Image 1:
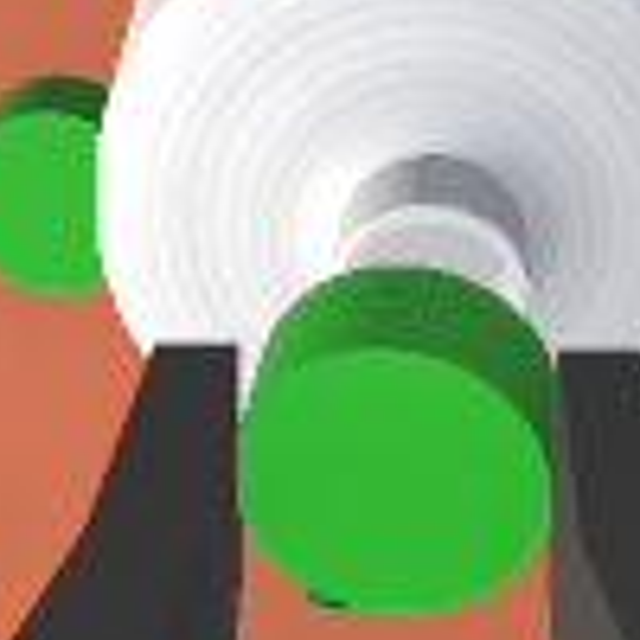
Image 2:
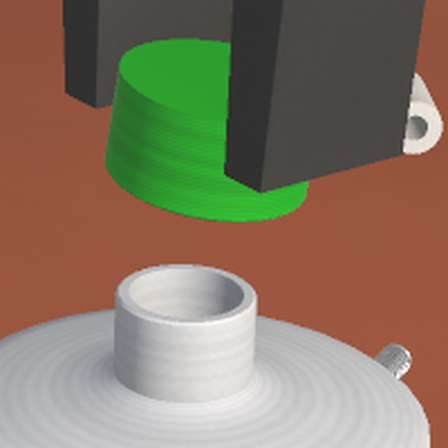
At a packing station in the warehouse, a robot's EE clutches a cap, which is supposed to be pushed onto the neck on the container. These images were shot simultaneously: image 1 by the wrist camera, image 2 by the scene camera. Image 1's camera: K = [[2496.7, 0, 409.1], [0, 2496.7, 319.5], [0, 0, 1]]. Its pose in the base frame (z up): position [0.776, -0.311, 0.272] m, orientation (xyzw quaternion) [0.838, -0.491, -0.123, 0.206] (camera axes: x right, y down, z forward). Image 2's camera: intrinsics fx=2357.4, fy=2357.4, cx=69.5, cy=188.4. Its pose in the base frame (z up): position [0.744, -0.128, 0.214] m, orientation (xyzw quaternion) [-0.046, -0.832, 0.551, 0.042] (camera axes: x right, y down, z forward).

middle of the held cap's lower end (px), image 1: x=408, y=393
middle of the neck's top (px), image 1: x=431, y=297
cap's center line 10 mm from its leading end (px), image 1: x=391, y=475
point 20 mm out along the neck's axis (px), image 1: x=432, y=431
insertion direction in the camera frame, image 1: [0.00, -0.46, 0.89]
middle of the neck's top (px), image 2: x=186, y=292
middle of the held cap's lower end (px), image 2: x=204, y=176
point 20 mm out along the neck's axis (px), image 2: x=193, y=118
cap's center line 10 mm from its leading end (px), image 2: x=220, y=89
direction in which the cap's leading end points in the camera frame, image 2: [-0.14, 0.89, 0.42]
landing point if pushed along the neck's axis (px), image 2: x=199, y=297
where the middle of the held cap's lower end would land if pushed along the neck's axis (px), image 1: x=409, y=302

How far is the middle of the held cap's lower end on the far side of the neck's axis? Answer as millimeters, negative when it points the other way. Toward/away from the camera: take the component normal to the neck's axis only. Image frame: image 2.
-1.0

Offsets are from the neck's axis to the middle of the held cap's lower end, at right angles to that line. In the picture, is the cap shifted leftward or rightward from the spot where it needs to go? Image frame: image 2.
It's shifted rightward.

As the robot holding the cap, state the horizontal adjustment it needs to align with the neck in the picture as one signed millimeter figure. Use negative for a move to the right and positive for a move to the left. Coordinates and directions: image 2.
+1.4 mm

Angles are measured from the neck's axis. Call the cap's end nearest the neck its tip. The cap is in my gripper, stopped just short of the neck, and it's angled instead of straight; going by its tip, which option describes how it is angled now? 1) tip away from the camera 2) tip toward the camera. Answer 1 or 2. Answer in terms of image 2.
1

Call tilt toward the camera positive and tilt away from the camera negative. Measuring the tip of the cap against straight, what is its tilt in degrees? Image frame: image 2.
-2.1°
